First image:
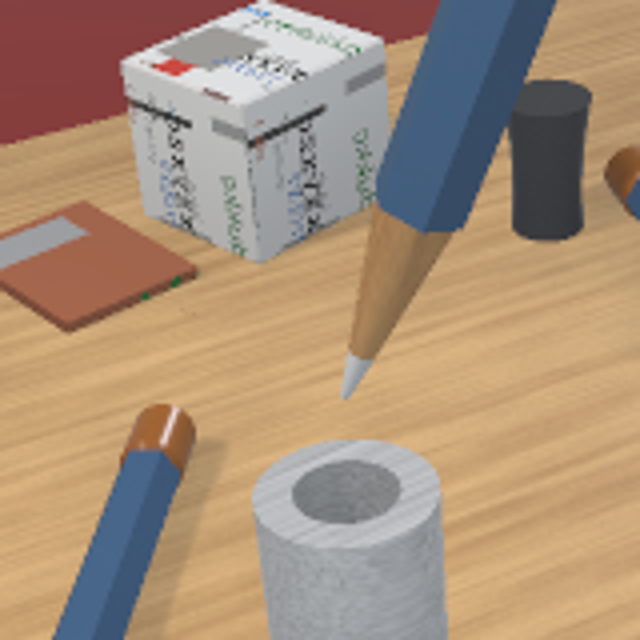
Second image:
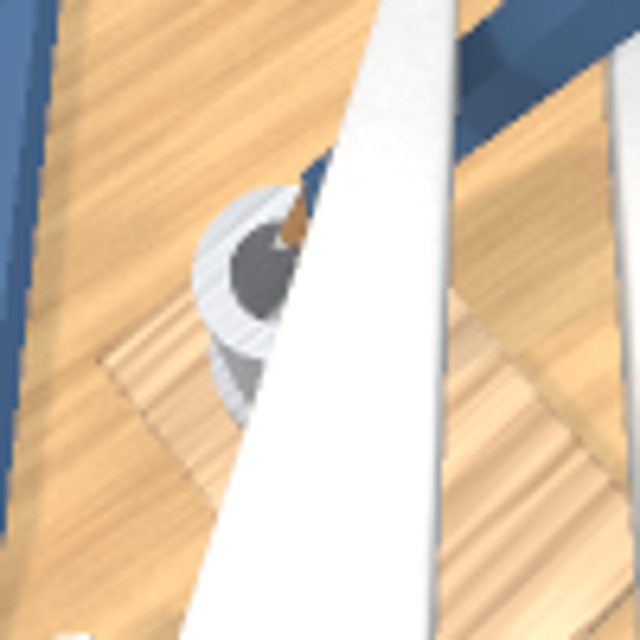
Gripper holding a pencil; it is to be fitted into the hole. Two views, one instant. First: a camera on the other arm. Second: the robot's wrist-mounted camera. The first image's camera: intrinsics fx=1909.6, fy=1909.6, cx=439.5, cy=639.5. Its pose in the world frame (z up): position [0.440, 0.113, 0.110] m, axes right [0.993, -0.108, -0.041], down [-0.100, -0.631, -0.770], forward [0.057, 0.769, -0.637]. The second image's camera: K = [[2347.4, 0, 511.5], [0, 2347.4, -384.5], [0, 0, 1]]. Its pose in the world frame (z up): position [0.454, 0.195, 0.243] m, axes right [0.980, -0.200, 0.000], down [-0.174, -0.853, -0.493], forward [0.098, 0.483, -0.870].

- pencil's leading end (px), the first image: (344, 396)
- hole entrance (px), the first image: (346, 491)
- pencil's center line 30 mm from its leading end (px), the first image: (461, 96)
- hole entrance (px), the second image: (280, 271)
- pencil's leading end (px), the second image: (277, 245)
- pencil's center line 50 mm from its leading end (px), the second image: (466, 96)
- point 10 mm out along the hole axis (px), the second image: (271, 245)
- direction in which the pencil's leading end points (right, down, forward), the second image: [-0.37, 0.45, 0.81]
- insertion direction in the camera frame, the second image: [0.00, 0.49, 0.87]
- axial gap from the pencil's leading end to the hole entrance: 10.3 mm
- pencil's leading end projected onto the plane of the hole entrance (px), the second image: (286, 272)
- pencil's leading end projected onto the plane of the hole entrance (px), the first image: (353, 492)
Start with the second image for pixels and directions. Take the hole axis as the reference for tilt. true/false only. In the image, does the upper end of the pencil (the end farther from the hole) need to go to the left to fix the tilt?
true
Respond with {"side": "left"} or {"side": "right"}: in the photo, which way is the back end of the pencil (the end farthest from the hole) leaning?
{"side": "right"}
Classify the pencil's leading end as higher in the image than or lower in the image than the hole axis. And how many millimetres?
lower, 0.1 mm
